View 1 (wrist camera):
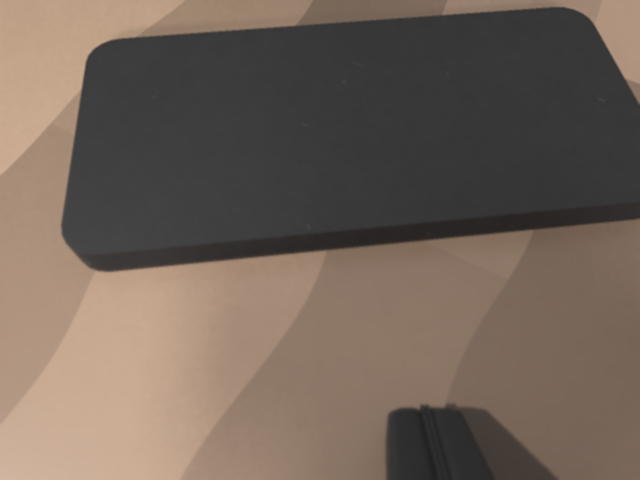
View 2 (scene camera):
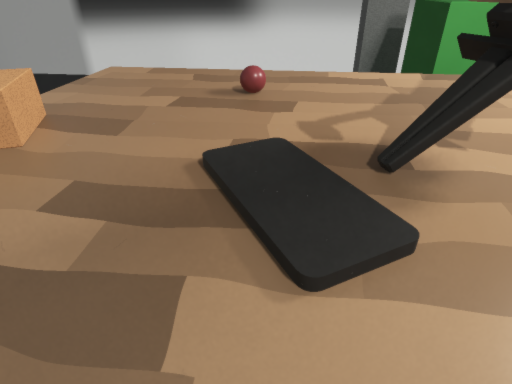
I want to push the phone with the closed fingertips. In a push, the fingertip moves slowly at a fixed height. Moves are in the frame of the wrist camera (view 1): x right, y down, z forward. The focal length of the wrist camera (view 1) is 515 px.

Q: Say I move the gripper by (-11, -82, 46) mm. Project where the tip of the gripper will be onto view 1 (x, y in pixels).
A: (353, 84)

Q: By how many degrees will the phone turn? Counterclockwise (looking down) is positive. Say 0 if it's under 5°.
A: 0
